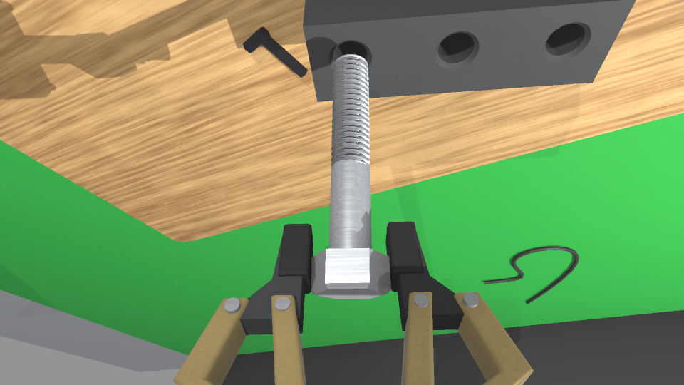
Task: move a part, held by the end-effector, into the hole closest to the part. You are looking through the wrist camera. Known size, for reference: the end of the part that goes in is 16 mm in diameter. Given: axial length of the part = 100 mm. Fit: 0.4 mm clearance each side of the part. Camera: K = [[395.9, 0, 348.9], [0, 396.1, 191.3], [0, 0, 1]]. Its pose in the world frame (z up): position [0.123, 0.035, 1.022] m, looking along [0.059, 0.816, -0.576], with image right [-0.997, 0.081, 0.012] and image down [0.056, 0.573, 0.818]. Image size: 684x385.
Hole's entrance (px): (350, 59)
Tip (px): (350, 65)
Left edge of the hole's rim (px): (332, 59)
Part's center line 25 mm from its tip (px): (350, 112)
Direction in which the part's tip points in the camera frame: [0.00, -0.92, 0.40]
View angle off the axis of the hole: 36 degrees
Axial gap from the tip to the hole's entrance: 13.9 mm
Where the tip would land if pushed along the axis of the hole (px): (350, 46)
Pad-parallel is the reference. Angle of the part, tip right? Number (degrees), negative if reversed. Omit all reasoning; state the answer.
2
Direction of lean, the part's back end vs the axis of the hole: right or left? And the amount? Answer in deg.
Left, 1 degree
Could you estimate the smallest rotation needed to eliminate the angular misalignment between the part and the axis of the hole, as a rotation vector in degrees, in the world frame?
[12, -2, 0]
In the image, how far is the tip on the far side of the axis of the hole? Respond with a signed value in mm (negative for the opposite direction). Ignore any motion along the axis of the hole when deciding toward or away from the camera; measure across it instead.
-6.8
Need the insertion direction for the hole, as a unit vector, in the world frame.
[0.00, 0.00, -1.00]
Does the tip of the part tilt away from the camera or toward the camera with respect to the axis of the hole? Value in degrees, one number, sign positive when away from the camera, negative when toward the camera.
-12
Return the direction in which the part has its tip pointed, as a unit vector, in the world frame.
[-0.03, -0.20, -0.98]
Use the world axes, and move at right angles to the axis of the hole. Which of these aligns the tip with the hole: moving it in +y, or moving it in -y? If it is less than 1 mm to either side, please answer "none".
+y
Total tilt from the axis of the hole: 12 degrees
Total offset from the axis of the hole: 6.8 mm
